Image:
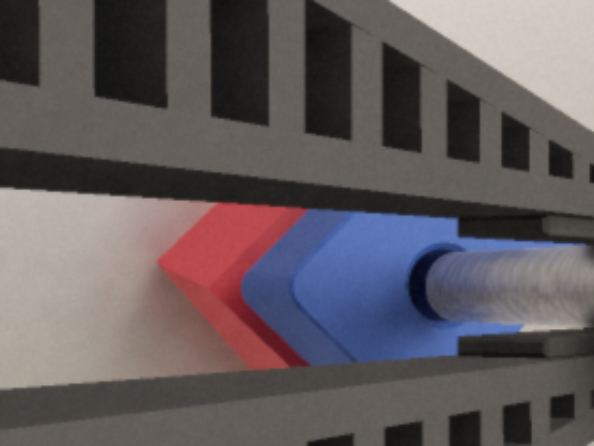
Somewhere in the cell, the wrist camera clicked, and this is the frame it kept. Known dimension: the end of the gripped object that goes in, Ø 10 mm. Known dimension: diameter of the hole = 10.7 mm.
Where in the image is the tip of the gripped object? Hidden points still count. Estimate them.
[455, 286]

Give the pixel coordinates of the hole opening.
[445, 285]

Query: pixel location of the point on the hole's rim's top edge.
[445, 248]

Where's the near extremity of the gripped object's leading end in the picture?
[428, 286]

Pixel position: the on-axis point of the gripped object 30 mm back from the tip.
[563, 286]

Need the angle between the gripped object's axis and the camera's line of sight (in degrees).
26°

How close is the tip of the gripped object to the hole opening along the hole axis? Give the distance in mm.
3 mm

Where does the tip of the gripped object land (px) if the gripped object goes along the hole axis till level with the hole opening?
[446, 286]

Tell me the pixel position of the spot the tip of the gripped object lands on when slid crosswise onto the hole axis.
[454, 285]

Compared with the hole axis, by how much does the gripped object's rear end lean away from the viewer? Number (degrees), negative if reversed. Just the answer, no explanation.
0

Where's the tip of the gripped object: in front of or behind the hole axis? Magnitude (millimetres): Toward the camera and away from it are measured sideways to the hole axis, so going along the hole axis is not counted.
0 mm

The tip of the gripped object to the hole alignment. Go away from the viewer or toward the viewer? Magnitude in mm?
0 mm
